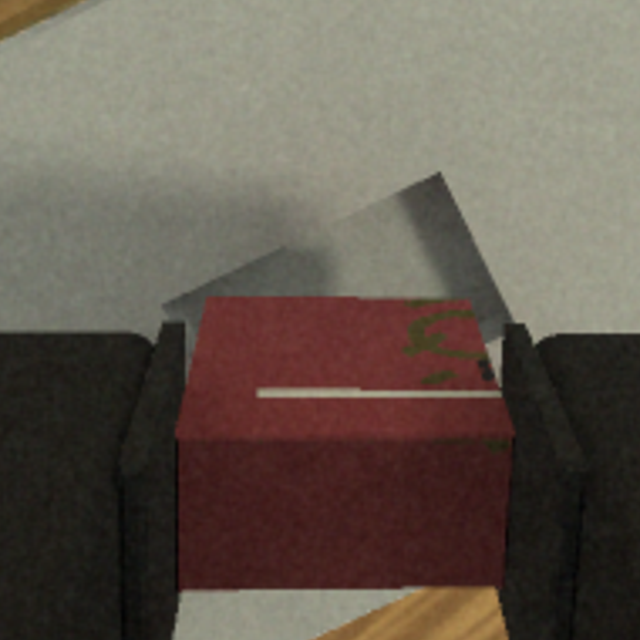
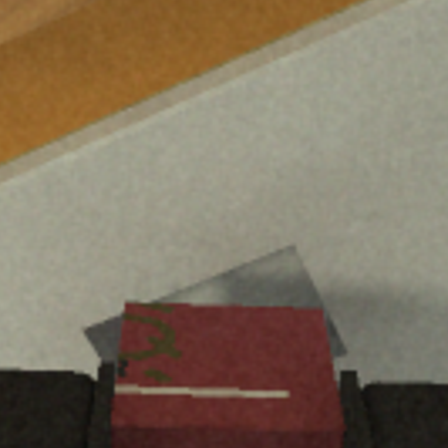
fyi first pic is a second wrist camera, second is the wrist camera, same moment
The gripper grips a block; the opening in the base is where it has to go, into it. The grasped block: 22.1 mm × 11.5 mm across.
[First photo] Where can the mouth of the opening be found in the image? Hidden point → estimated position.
(341, 317)
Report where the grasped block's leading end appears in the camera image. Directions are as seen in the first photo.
(336, 358)
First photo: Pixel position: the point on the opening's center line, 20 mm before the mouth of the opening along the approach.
(349, 443)
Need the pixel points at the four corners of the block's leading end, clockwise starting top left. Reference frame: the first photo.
(207, 294), (468, 296), (461, 419), (207, 419)
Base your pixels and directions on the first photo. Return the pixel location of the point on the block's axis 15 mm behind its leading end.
(341, 459)
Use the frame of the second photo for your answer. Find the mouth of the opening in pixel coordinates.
(215, 341)
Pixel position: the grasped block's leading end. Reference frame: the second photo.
(221, 346)
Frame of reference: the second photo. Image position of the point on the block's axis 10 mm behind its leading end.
(222, 401)
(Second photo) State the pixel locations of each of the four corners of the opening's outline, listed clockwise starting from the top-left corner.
(81, 329), (293, 243), (348, 353), (145, 430)
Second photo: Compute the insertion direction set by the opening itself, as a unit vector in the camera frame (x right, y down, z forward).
[0.01, -0.46, 0.89]
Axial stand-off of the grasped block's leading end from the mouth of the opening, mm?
3.8 mm
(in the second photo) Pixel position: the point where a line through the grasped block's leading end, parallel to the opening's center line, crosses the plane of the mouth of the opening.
(220, 327)
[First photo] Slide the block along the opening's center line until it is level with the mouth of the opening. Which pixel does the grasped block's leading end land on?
(335, 338)
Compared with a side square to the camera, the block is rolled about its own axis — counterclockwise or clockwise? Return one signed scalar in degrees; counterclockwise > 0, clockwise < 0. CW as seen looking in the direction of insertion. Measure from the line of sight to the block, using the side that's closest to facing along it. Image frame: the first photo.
-4
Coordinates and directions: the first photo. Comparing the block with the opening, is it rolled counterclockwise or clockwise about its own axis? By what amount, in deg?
clockwise, 28°
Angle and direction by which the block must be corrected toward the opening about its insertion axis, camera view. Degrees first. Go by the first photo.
28° counterclockwise
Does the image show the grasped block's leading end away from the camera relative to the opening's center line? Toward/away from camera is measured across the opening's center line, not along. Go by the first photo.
yes
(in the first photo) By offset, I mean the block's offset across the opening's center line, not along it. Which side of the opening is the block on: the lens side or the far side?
the far side
